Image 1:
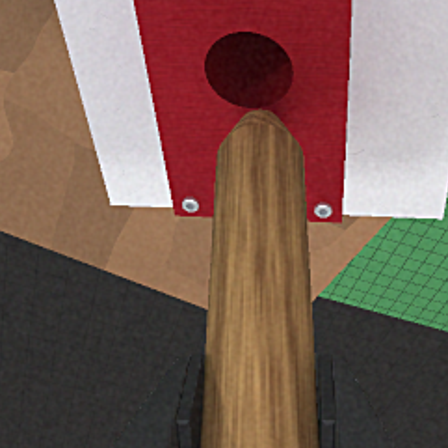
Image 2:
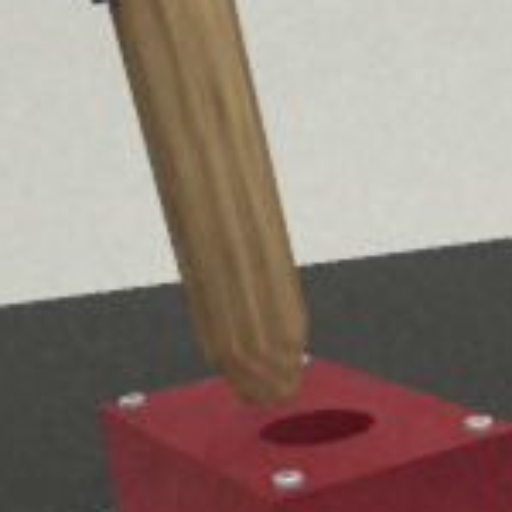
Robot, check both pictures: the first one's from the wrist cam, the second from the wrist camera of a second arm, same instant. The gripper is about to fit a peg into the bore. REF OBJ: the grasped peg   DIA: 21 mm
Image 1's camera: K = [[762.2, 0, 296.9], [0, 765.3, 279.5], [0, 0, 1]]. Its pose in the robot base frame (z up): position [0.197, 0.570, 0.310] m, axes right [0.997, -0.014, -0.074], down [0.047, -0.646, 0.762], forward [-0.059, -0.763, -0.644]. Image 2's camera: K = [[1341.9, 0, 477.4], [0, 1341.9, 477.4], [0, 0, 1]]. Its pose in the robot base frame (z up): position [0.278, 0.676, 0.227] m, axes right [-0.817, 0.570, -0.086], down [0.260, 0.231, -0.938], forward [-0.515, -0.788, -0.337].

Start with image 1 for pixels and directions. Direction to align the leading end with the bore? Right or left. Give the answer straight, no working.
Left

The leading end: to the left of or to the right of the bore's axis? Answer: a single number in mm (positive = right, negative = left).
5.2

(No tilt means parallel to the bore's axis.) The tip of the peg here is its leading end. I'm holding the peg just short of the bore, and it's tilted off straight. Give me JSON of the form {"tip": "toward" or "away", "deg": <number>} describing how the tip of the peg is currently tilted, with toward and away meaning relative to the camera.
{"tip": "away", "deg": 2}

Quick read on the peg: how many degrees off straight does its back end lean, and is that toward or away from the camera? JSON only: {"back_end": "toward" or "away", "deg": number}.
{"back_end": "toward", "deg": 2}

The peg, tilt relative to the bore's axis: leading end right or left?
Left

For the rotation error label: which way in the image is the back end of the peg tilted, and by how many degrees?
Right, 6°

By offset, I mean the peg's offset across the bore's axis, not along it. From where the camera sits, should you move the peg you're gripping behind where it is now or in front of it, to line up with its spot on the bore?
In front
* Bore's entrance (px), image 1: x=248, y=71
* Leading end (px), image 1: x=260, y=127
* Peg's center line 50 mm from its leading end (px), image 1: x=260, y=278
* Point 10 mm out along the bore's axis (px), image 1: x=243, y=96
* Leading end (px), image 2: x=269, y=396
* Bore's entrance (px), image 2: x=317, y=426
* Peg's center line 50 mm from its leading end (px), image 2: x=204, y=132
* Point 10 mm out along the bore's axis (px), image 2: x=310, y=374
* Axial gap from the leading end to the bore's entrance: 4.0 mm
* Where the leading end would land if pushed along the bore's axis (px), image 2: x=272, y=415
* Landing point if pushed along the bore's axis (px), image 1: x=262, y=117
